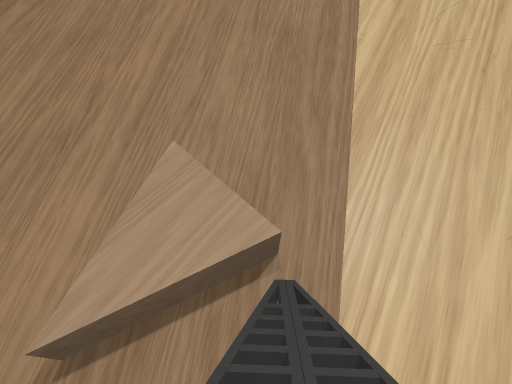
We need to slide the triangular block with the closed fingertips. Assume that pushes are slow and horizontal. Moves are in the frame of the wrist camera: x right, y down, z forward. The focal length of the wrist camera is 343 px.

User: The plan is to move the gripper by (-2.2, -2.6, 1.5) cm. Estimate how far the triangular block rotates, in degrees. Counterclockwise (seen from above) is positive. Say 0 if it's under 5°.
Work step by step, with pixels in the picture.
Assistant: The push goes from (284, 286) to (229, 214).
In the picture, it goes mostly up.
The center of mass is at (174, 242).
The push's line passes right of the center of mass.
Pushing up, right of the center of mass, turns it counterclockwise.
Answer: 25
